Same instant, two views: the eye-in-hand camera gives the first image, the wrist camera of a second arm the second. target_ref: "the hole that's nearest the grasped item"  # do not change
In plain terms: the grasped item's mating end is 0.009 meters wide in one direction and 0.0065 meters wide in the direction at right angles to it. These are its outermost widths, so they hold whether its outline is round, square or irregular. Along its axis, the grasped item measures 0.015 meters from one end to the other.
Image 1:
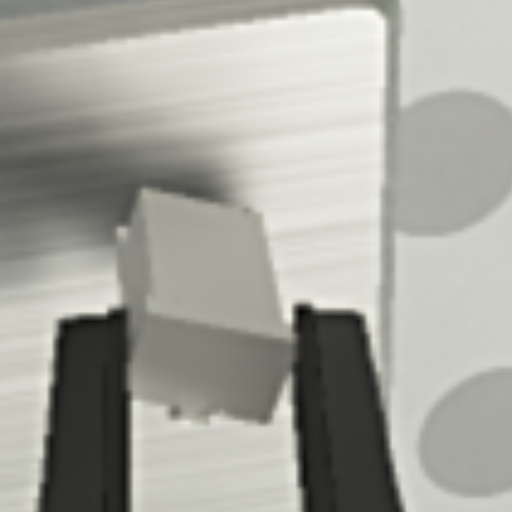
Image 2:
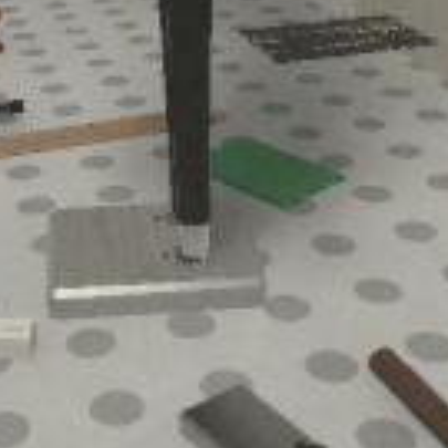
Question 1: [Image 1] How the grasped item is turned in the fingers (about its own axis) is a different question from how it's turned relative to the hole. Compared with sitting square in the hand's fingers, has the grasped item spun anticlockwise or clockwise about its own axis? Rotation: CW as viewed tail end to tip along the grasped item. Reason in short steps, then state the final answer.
Across its tip, its midline runs from (128, 222) to (248, 247)
Square in the fingers, that would run from (125, 238) to (250, 231)
So it's rolled about 18° clockwise
Final answer: clockwise
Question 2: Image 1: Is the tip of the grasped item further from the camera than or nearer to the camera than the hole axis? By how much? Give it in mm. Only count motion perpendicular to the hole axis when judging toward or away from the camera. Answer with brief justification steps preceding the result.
Image 1: tip at (188, 235), hole at (185, 258)
Image 2: tip at (196, 252), hole at (187, 254)
Let g be the gap along the axis, d the offset away from image 1's camera, and s the offset to the right in image 1
s ≈ 0.8 mm
In image 1 it looks -1.4 mm out along the axis: 0.62 g + 0.78 d = -1.4
In image 2 it looks 0.8 mm out along the axis: 0.86 g - 0.2 d - 0.46 s = 0.8
Solving: g = 0.8 mm, d = -2.4 mm
Final answer: nearer, 2.4 mm
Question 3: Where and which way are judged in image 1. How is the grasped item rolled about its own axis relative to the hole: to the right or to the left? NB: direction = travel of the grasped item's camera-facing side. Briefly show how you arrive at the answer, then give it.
Across its tip, its midline runs from (128, 222) to (248, 247)
Matched to the hole, that would run from (125, 239) to (250, 231)
So it's rolled about 18° to the right
Final answer: right
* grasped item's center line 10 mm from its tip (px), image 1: (201, 320)
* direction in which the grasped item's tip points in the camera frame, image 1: [-0.07, -0.38, 0.92]
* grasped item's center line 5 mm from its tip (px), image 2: (196, 236)
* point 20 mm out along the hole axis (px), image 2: (187, 193)
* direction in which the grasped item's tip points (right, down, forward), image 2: [0.02, 0.94, 0.33]
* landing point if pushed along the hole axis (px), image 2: (196, 254)
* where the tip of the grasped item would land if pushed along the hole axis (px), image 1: (185, 228)
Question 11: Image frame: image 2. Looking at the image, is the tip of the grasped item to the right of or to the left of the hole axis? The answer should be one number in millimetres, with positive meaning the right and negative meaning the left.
+2.6
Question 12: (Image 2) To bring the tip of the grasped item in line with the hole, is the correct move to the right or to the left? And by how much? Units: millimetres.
left, 2.6 mm
